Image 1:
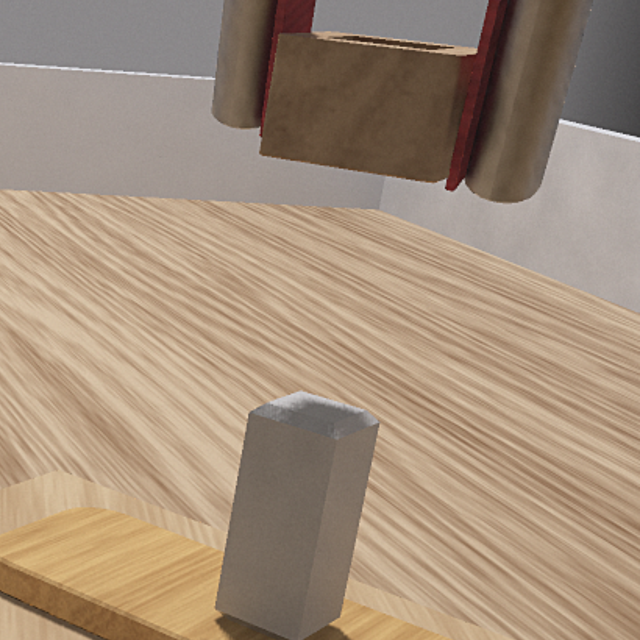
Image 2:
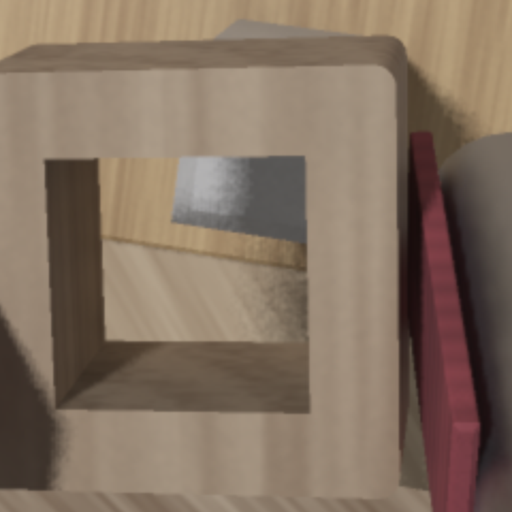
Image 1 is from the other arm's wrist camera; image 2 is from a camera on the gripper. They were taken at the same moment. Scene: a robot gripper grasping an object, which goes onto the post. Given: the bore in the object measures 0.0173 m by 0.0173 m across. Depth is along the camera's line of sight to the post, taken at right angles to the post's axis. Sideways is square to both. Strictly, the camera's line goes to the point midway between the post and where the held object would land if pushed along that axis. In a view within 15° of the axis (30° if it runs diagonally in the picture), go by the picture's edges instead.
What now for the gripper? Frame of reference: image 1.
Roll the object 9° clockwise, as seen from its back end. Move the object 0.8 mm left and 0.8 mm closer to the camera. Then slide it straight on.
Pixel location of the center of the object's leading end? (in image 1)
(368, 161)
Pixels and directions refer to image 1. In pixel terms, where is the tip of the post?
(316, 406)
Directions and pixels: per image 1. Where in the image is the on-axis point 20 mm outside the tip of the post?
(337, 297)
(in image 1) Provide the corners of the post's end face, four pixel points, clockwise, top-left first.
(266, 402), (300, 390), (366, 410), (333, 423)
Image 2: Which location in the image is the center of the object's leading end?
(214, 230)
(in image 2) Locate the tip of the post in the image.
(265, 154)
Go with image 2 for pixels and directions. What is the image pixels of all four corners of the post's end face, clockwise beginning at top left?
(208, 79), (341, 98), (321, 229), (190, 209)
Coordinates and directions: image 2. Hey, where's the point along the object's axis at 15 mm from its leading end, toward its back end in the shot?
(186, 271)
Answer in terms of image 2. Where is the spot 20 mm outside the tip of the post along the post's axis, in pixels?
(241, 190)
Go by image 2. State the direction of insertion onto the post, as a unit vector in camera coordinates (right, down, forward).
[0.22, -0.20, 0.95]
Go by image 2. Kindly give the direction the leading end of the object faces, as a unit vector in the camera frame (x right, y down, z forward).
[0.22, -0.20, 0.95]
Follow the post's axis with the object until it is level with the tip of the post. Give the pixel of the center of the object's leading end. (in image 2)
(271, 145)
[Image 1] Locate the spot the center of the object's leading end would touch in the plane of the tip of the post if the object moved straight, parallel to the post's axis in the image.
(321, 406)
